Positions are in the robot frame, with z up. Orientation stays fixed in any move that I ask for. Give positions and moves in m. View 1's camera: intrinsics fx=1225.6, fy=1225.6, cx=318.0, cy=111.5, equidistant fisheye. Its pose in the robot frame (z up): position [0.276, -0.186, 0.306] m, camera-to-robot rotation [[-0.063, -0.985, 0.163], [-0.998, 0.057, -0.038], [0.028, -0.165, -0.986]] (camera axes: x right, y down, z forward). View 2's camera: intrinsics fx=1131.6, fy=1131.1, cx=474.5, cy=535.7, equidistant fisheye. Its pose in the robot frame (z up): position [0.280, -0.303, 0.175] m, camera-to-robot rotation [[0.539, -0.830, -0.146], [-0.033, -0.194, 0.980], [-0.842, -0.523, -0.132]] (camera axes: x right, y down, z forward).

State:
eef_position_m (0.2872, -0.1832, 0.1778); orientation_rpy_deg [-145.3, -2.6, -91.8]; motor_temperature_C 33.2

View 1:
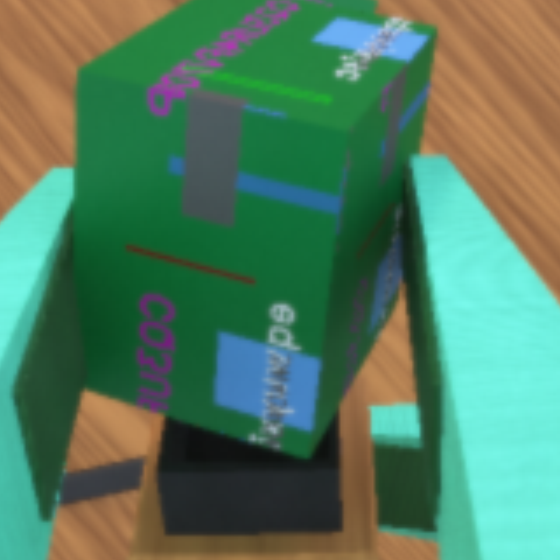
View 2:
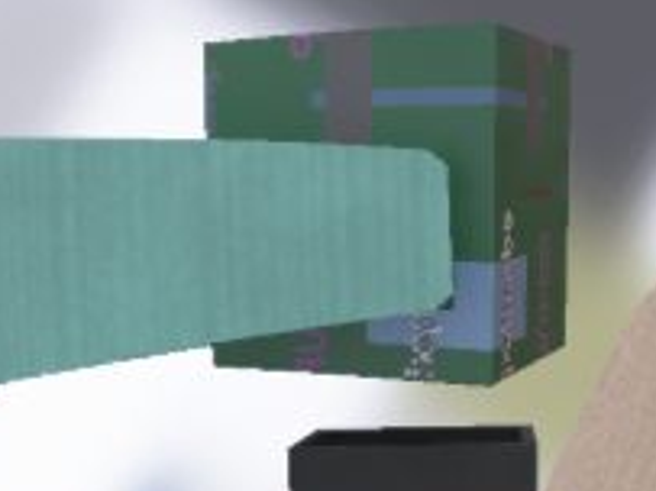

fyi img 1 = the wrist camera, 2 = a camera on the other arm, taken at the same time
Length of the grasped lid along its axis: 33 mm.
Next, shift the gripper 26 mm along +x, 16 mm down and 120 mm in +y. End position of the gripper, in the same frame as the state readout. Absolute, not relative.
(0.3132, -0.0632, 0.1618)

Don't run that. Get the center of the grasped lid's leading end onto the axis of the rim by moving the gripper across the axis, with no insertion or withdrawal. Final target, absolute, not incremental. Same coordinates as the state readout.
(0.2884, -0.1833, 0.1759)
